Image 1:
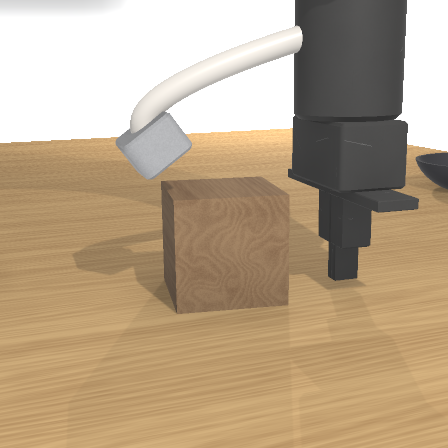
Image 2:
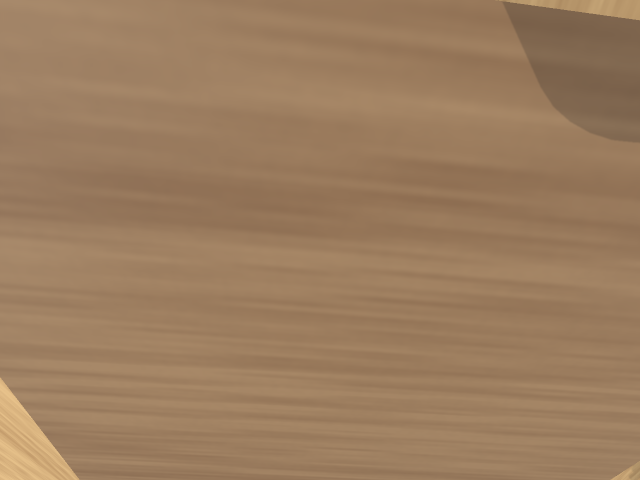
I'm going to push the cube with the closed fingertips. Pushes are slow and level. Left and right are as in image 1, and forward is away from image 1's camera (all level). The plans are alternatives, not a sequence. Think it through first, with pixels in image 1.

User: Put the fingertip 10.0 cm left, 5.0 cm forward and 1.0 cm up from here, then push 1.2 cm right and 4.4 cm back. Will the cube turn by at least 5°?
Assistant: Center of mass: (222, 240)
Path: (182, 242) to (198, 261)
Looking along the push, its line passes 1.1 cm right of the center of mass.
Pushing on the right turns it counterclockwise.
Answer: Yes.

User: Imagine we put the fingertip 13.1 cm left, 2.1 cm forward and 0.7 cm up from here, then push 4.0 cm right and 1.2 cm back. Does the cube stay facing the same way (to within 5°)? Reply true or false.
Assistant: Center of mass: (222, 240)
Path: (132, 258) to (194, 262)
Looking along the push, its line passes 1.2 cm left of the center of mass.
Pushing on the left turns it clockwise.
Answer: false

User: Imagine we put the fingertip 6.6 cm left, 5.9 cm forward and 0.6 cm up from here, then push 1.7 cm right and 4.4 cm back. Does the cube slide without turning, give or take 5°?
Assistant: Center of mass: (222, 240)
Path: (232, 243) to (261, 261)
Looking along the push, its line passes 3.1 cm left of the center of mass.
Pushing on the left turns it clockwise.
Answer: No.

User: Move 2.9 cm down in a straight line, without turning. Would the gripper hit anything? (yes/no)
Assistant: Path of the gripper's tip: (342, 277) to (341, 321)
Height above the table: 0.6 cm to -2.3 cm
After 0.6 cm, a finger hits the table at (330, 287).
Answer: yes

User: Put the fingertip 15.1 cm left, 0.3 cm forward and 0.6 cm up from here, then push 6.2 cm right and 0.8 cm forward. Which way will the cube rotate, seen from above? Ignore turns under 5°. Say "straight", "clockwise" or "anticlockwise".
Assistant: Center of mass: (222, 240)
Path: (94, 269) to (197, 264)
Looking along the push, its line passes 2.1 cm left of the center of mass.
Pushing on the left turns it clockwise.
Answer: clockwise
